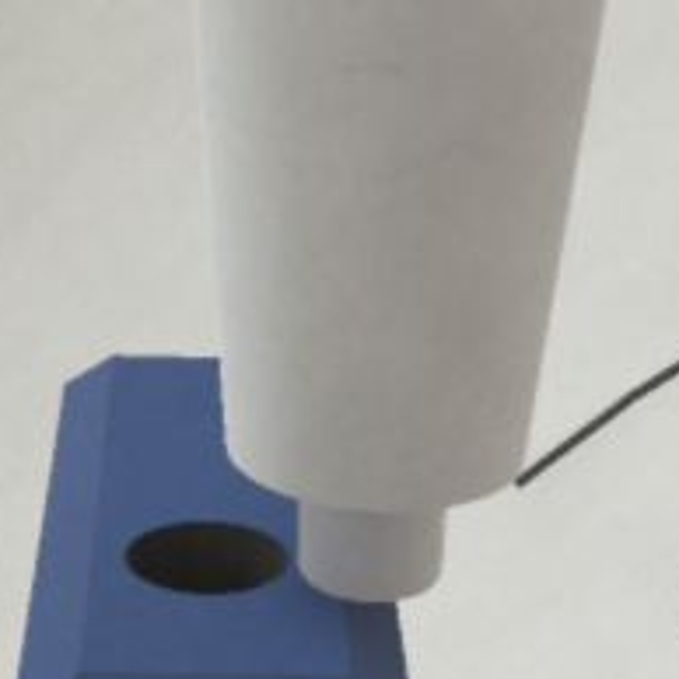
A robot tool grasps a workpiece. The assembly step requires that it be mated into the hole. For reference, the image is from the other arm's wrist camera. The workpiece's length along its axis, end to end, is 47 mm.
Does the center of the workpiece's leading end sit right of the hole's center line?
yes
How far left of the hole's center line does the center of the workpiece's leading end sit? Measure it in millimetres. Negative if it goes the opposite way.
-6.1
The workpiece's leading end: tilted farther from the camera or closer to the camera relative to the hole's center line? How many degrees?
0 degrees
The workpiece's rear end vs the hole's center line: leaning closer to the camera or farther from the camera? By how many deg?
0 degrees
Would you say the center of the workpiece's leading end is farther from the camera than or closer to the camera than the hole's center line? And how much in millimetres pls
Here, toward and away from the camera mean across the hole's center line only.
0.9 mm closer
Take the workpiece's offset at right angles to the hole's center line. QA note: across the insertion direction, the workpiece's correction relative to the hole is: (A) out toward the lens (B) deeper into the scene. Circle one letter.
B
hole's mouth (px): x=207, y=556
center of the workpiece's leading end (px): x=370, y=570
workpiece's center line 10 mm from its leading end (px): x=383, y=311
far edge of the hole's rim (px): x=210, y=521
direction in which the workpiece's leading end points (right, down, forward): [-0.07, 0.83, 0.56]
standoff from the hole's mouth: 0.2 mm
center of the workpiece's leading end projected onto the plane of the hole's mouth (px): x=370, y=573
